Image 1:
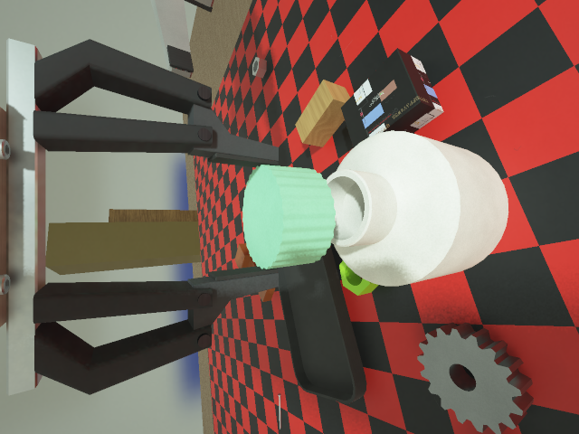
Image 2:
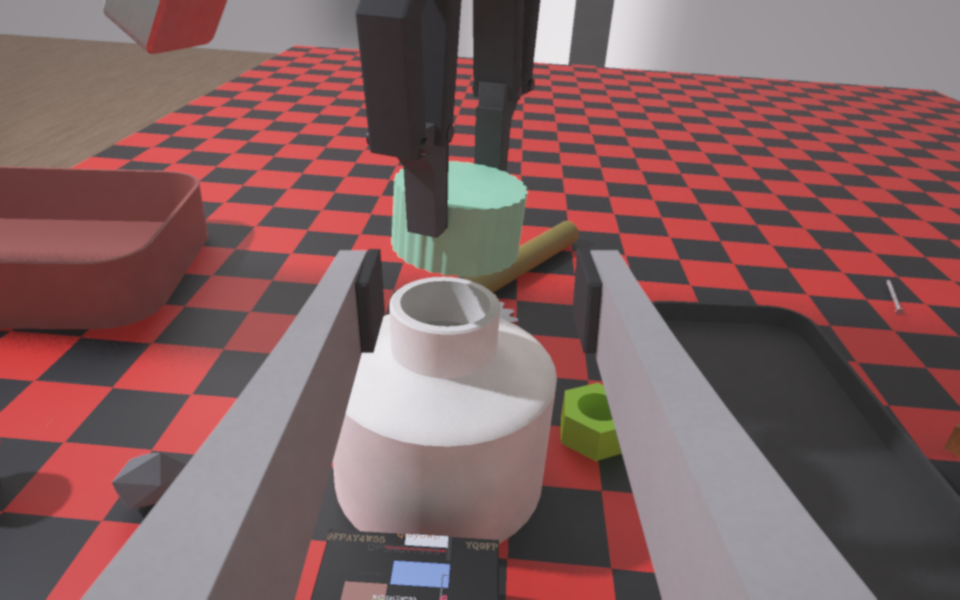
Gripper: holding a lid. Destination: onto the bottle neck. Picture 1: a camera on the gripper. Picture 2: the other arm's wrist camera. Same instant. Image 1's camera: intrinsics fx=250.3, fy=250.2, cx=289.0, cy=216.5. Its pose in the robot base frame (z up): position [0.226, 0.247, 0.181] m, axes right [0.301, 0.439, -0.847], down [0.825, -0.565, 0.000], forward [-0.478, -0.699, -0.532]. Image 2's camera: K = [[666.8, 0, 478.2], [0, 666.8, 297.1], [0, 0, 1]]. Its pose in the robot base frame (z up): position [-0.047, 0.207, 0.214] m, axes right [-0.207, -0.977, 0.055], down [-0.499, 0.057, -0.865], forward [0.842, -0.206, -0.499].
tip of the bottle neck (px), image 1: (339, 208)
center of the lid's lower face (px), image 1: (305, 215)
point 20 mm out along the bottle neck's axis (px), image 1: (309, 207)
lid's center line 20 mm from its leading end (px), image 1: (268, 216)
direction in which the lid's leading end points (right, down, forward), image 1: [0.87, -0.02, 0.49]
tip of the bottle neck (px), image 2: (445, 302)
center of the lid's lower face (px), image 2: (455, 246)
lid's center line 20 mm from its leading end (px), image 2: (460, 195)
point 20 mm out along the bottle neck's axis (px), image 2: (447, 254)
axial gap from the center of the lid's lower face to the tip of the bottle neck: 21.7 mm
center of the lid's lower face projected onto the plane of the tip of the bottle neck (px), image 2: (453, 298)
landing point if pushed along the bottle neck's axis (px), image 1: (338, 216)
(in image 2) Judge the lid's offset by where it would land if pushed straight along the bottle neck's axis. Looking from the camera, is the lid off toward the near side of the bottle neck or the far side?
Far side
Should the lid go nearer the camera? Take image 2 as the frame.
Yes
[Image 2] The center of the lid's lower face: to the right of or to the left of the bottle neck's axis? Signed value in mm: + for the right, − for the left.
+2.8
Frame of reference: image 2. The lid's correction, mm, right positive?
-2.8 mm
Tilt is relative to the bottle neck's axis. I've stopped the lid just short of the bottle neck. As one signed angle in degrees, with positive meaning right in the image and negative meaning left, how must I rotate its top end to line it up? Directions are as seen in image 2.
-3°
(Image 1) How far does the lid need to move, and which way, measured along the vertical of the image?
4.2 mm toward the top
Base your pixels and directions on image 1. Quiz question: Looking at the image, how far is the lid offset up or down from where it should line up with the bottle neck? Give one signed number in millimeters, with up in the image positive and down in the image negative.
-4.2 mm
